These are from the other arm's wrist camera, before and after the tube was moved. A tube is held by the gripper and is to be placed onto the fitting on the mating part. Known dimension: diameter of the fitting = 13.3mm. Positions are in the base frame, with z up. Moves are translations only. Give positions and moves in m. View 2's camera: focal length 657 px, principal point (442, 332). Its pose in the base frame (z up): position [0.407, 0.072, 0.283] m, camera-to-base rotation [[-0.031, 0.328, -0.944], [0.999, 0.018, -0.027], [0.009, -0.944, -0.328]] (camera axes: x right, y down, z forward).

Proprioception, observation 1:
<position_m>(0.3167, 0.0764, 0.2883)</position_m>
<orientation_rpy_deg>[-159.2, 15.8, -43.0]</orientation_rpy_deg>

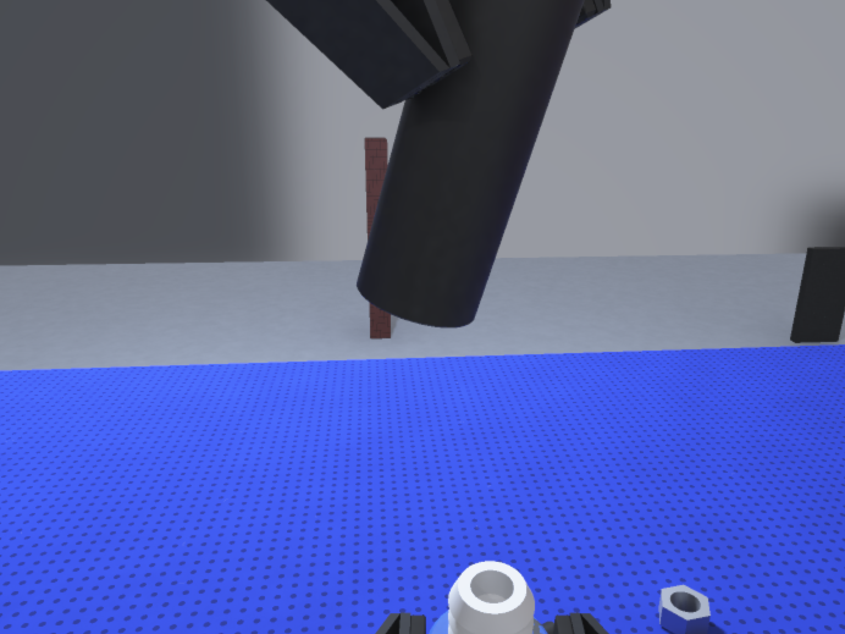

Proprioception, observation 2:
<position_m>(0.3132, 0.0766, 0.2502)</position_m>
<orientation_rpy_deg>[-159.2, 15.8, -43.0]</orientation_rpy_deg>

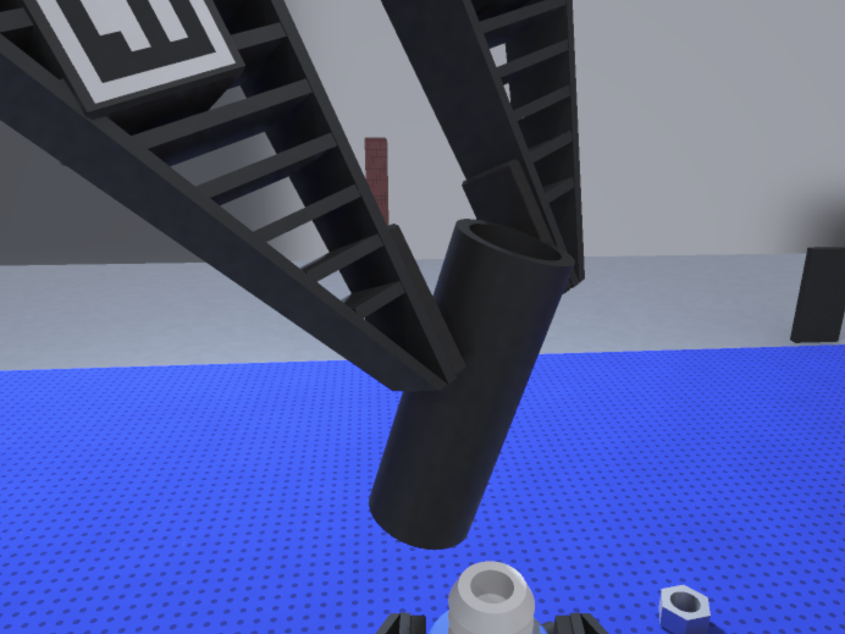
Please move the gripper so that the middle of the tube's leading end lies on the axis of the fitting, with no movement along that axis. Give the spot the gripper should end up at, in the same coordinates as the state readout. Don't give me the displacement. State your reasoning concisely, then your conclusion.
Now at (0.3132, 0.0766, 0.2502)
Move by (0.0126, 0.0118, -0.0011)
x: 0.3132 + 0.0126 = 0.3258
y: 0.0766 + 0.0118 = 0.0884
z: 0.2502 - 0.0011 = 0.2491
Answer: (0.3258, 0.0884, 0.2491)
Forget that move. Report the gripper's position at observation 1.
(0.3167, 0.0764, 0.2883)
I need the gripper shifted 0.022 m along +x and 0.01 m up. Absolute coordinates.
(0.3352, 0.0766, 0.2602)
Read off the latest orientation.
[-159.2, 15.8, -43.0]
